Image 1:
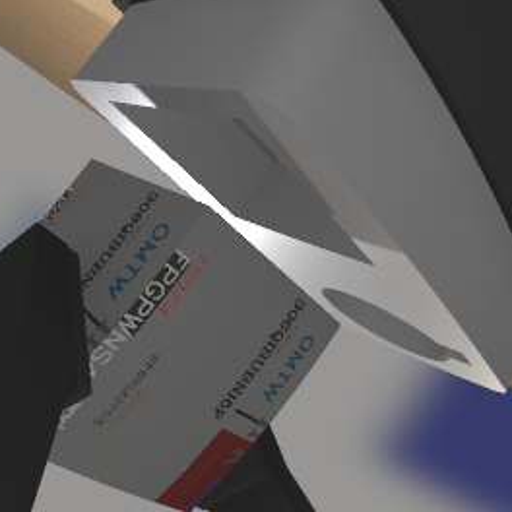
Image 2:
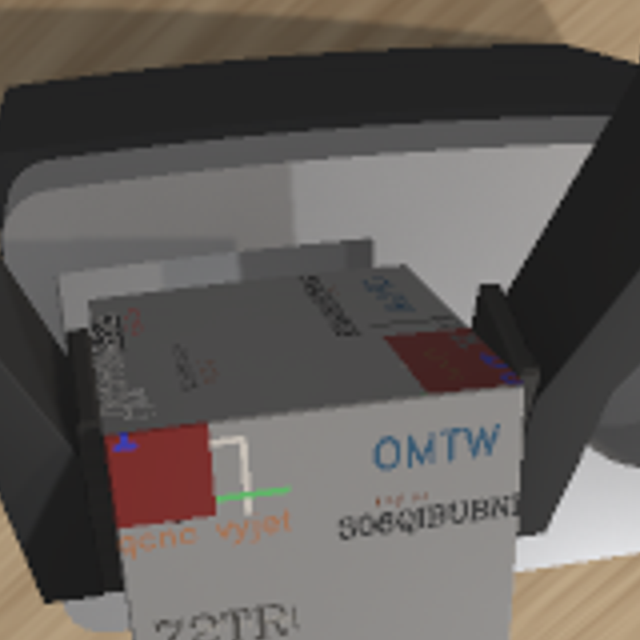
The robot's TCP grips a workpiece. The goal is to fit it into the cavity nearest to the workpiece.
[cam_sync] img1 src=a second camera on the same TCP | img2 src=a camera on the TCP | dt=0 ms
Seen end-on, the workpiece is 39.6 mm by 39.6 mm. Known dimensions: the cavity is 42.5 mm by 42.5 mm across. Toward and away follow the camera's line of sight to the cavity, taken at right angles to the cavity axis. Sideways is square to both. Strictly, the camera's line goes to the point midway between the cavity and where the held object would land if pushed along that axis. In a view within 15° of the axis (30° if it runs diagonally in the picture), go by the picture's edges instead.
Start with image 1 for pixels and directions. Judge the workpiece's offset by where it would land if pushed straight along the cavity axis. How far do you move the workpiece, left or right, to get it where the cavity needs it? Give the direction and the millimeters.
2.5 mm left
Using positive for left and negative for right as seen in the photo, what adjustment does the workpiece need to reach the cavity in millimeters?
+2.5 mm
